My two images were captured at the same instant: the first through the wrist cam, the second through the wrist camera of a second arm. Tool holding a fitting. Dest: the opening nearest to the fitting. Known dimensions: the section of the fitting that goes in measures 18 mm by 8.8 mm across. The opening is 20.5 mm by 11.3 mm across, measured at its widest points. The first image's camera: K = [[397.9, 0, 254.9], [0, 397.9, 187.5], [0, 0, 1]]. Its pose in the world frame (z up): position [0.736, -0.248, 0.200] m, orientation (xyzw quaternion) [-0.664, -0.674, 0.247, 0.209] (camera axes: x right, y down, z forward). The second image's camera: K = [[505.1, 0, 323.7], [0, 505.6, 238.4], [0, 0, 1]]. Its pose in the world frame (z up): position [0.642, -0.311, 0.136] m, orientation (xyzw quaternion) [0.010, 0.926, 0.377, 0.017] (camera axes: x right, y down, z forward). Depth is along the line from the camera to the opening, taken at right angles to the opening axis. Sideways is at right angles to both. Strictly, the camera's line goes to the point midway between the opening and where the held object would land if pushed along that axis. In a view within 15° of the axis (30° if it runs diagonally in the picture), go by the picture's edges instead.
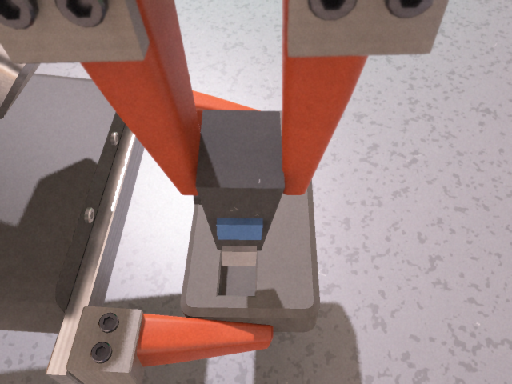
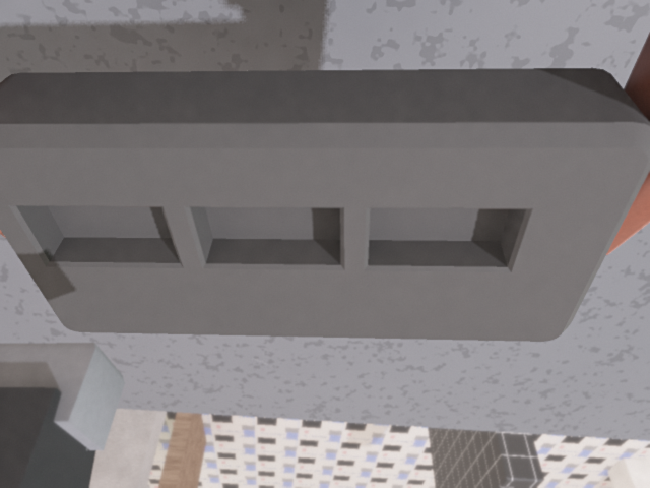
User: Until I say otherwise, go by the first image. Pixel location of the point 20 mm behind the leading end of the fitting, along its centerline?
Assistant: (240, 197)
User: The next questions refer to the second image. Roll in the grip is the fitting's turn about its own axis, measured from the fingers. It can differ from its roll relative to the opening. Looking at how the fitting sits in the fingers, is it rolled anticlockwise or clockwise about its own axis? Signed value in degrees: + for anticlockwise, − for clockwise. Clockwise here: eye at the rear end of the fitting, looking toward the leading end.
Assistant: +2
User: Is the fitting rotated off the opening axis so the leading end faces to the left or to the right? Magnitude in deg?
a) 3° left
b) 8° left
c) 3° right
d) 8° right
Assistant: a
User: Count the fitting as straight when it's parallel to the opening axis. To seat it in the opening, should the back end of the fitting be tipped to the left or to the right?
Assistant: left
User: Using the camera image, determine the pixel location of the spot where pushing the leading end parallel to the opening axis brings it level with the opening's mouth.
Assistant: (98, 248)
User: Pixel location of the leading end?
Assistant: (41, 360)
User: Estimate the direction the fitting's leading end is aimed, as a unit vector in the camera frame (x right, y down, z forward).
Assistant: [0.04, -0.76, 0.65]
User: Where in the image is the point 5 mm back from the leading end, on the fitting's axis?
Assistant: (23, 400)
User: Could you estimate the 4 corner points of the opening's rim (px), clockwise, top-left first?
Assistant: (14, 208), (160, 209), (179, 266), (48, 264)
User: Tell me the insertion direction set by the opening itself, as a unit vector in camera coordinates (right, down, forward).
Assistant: [0.04, -0.70, 0.72]
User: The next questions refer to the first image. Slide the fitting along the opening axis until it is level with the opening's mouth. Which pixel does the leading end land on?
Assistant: (244, 267)
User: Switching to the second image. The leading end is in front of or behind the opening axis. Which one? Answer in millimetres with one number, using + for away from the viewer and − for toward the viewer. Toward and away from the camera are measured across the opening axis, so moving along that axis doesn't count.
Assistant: +2
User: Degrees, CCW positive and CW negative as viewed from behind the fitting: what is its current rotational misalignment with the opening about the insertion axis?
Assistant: 2°
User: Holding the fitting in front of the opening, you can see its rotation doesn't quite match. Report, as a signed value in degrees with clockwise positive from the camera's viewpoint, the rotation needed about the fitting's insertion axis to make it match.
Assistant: +2 degrees
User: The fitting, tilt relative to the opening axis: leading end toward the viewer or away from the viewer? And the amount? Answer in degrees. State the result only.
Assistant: toward, 4°
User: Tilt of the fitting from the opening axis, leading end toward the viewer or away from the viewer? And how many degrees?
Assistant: toward, 4°
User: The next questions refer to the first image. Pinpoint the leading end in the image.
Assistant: (239, 237)
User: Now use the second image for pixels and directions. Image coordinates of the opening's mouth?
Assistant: (100, 238)
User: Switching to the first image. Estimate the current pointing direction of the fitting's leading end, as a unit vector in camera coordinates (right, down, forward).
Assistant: [-0.04, 0.59, 0.80]
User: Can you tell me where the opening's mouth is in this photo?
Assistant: (238, 264)
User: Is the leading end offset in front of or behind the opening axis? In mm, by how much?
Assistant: in front, 1 mm
